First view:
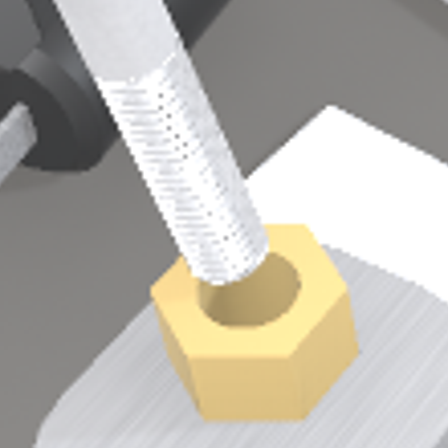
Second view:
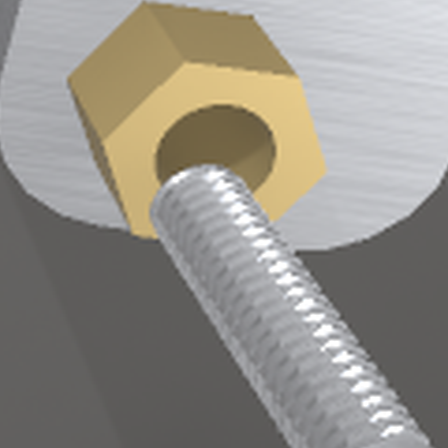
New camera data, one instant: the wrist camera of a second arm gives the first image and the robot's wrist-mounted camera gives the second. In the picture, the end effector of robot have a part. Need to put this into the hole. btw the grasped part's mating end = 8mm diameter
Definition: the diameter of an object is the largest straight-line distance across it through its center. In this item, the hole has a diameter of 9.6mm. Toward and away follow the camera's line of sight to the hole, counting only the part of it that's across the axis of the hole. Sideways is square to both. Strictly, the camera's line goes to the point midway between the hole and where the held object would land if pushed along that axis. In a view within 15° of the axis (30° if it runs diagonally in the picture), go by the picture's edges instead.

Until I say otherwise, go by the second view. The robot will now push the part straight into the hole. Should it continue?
No. Tilt the part's tail end 2 degrees left and 8 degrees toward the camera, pivoting on its tip. Move the part 3 mm right and 1 mm toward the camera. Then slide it straight in.
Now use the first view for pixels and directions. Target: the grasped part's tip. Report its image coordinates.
[229, 251]
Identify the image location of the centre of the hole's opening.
[248, 288]
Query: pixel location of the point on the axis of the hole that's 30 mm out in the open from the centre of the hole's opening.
[195, 50]
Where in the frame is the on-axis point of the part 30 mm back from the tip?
[123, 29]
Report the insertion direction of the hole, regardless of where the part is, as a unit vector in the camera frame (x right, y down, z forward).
[0.02, 0.68, 0.73]
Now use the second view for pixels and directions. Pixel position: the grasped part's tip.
[195, 202]
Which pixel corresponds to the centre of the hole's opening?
[215, 157]
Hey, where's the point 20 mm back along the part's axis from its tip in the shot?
[325, 394]
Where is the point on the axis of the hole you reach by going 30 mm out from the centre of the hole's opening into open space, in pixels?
[383, 420]
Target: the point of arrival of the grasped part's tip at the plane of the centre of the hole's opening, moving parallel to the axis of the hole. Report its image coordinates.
[187, 187]
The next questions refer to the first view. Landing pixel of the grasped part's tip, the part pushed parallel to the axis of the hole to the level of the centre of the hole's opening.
[232, 266]
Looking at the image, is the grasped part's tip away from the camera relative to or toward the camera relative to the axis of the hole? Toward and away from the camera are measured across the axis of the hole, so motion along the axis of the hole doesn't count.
away
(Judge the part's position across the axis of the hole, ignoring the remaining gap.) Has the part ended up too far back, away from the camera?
Yes
